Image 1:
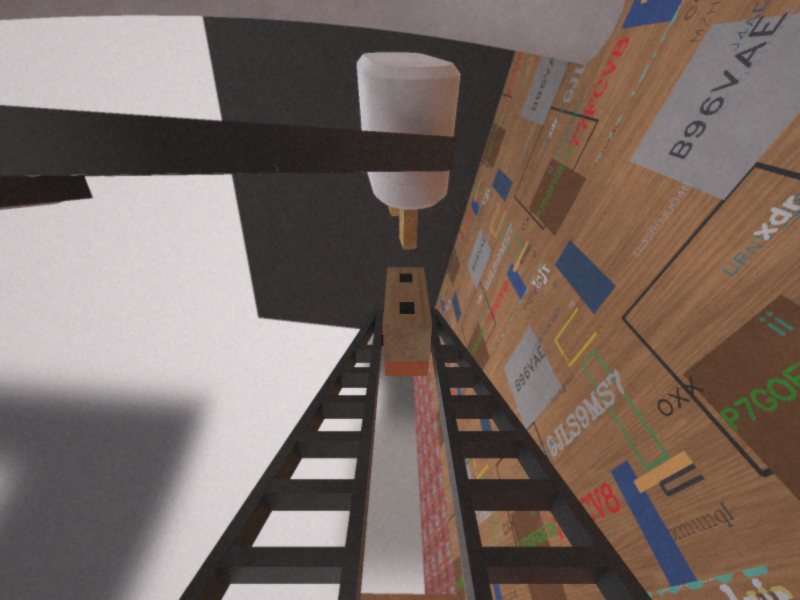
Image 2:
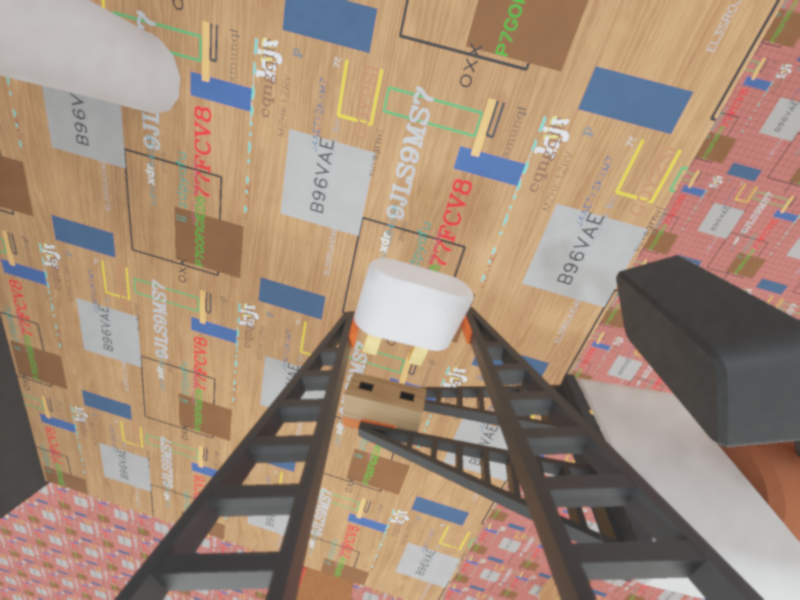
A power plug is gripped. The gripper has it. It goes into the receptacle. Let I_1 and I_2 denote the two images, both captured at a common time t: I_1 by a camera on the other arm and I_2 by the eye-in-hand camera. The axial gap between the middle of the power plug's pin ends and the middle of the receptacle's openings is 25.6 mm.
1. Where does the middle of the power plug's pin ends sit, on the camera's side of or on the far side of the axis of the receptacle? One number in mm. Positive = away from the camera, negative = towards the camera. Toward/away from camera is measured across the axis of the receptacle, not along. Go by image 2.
-2
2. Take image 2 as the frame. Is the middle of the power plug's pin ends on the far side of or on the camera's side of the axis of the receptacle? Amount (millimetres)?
2 mm to the camera's side
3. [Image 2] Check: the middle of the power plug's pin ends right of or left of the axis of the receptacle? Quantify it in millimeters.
0 mm
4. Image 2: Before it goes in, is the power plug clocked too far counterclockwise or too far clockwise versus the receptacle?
counterclockwise
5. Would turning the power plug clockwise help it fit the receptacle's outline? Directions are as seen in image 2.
Yes.
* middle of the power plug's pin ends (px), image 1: [401, 227]
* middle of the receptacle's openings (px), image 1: [406, 291]
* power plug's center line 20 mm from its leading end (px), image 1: [401, 165]
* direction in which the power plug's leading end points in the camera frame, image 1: [0.00, 0.73, 0.68]
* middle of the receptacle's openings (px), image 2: [386, 391]
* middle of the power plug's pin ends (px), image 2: [391, 356]
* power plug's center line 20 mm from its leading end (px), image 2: [404, 324]
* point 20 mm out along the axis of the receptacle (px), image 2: [391, 362]
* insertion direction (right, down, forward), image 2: [-0.14, 0.85, 0.50]
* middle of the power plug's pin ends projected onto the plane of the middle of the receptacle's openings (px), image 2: [385, 394]
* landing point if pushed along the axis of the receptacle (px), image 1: [400, 291]
